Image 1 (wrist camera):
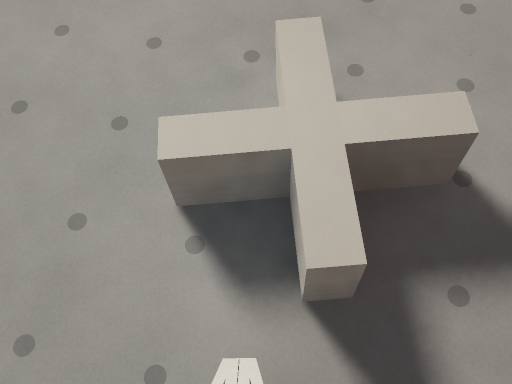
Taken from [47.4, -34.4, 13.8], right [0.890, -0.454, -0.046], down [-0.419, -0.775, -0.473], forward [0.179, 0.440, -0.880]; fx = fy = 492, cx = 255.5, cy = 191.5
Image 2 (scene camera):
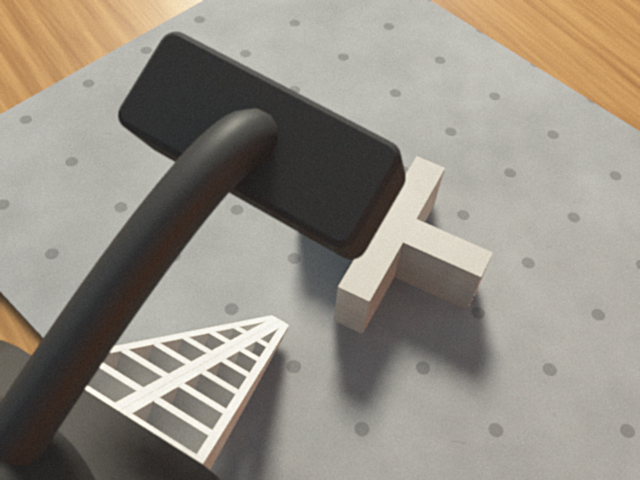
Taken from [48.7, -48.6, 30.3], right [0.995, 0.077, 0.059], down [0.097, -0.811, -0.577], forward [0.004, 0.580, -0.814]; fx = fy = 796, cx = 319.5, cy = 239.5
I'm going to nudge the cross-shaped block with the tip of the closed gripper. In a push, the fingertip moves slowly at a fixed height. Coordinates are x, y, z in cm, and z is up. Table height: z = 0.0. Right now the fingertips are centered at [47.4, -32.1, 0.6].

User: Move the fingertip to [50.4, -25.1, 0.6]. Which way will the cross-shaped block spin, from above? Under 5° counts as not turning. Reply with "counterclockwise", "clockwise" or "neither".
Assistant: clockwise

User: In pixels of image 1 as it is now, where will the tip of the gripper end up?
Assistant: [228, 125]

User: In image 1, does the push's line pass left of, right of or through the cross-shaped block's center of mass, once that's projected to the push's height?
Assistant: Left of it
